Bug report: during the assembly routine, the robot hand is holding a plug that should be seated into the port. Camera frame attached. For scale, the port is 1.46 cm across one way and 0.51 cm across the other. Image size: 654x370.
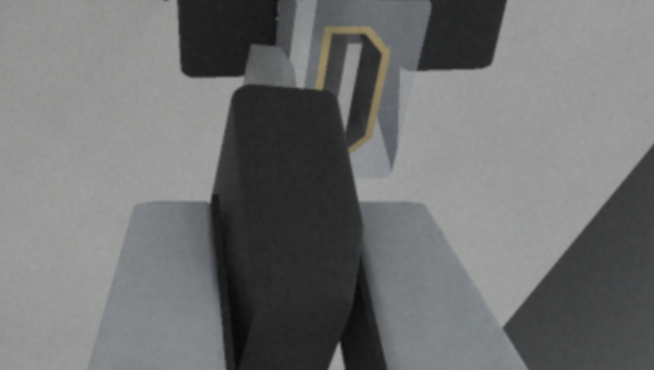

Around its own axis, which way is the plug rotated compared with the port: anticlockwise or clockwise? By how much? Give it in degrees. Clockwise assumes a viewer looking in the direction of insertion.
5° clockwise
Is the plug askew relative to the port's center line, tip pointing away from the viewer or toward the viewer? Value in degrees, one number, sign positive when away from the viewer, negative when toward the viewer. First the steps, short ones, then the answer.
If it were straight, the plug would be seen about 38° from end-on
It's seen about 39° from end-on
Its tail end leans 39 - 38 = 1° away from the viewer, so its tip points toward the viewer
So: -1
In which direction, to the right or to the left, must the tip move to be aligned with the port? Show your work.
Tip at (261,103), port at (347,95)
Gap along the axis ≈ 0.3 mm
Pushed straight in, it lands at (260,101)
Its miss has a component of 86.1 px to the left
Scale that way ≈ 10.26 px/mm
Offset = 86.1 / 10.26 = 8.4 mm
So: right
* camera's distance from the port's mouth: 10.2 cm
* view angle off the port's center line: 39°
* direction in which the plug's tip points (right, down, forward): [0.02, -0.71, 0.70]
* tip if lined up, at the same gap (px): (347,97)
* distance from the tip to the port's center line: 8.5 mm
